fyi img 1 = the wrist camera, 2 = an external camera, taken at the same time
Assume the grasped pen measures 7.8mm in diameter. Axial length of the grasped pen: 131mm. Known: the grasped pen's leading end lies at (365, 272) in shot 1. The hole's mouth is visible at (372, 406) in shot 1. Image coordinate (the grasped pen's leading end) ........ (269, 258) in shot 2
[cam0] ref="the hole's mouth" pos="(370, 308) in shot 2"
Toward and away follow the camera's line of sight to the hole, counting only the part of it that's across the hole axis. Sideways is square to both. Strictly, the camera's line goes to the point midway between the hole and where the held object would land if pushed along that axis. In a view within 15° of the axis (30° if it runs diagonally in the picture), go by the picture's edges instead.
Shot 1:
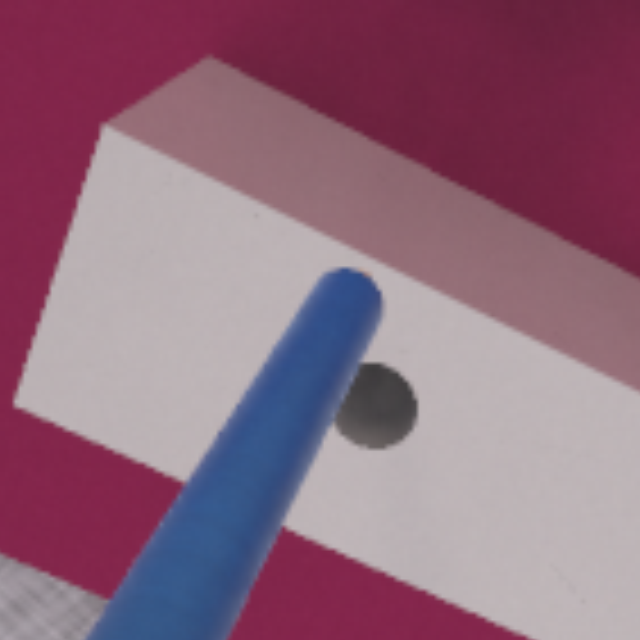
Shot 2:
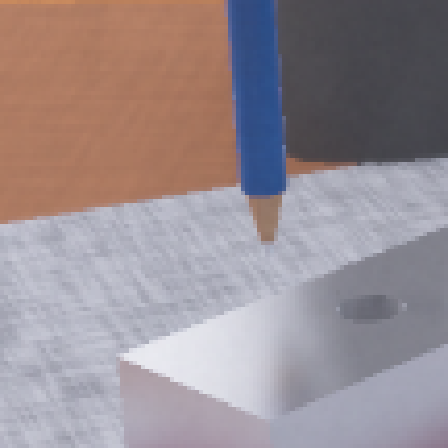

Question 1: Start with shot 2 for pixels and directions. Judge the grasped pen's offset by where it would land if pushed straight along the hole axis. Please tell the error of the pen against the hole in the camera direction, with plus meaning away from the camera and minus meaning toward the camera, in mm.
+8.7 mm

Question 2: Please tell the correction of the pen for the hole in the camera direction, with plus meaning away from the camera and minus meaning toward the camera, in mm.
-8.7 mm

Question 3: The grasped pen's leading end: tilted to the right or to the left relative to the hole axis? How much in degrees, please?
0°

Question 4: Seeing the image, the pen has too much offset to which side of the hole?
The left

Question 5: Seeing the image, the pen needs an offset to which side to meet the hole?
The right

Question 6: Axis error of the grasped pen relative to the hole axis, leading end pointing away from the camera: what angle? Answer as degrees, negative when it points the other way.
0
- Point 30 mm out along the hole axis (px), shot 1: (328, 506)
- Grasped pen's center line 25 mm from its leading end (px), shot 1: (326, 342)
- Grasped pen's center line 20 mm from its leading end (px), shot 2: (261, 145)
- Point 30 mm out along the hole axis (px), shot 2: (360, 137)
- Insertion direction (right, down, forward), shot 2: [0.02, 0.92, 0.39]
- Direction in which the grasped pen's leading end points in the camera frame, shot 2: [0.02, 0.92, 0.39]
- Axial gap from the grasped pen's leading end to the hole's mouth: 6.5 mm
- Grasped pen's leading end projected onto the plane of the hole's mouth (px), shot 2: (271, 294)
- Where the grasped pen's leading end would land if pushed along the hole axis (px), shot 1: (374, 256)
